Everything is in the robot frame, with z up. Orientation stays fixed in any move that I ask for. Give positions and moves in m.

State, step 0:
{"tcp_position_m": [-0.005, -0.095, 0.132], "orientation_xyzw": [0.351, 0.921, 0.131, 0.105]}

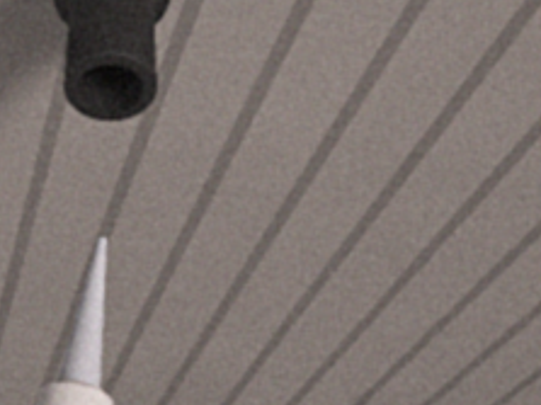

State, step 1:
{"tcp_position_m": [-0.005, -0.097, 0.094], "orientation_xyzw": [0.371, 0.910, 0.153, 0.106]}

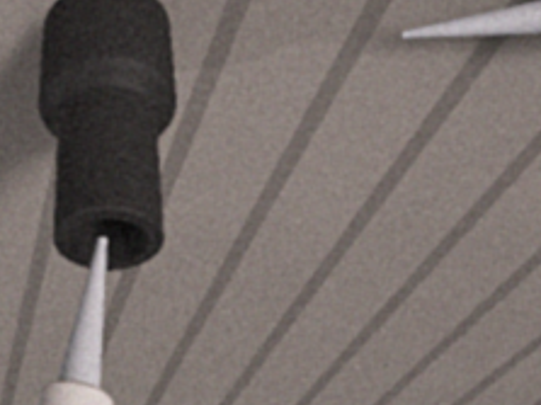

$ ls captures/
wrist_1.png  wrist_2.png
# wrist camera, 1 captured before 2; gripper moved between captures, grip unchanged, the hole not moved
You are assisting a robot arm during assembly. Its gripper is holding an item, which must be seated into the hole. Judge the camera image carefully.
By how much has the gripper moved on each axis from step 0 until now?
[0.000, -0.002, -0.038]
